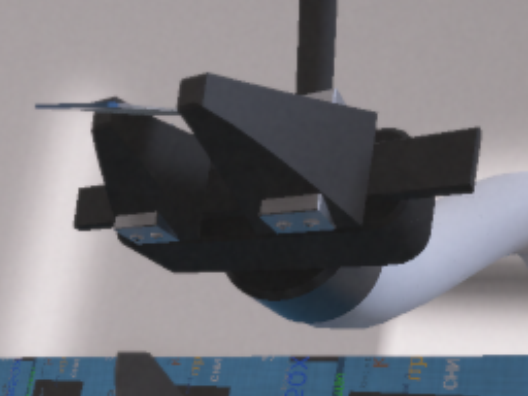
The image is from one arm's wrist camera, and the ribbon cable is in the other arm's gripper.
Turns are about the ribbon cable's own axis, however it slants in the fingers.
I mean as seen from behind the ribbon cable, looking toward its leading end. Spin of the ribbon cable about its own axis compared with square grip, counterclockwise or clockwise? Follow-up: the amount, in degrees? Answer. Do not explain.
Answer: Counterclockwise, 9 degrees
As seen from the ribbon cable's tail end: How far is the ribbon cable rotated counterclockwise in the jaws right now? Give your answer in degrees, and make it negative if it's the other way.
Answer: 9
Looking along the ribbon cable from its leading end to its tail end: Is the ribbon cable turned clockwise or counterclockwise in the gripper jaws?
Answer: Clockwise
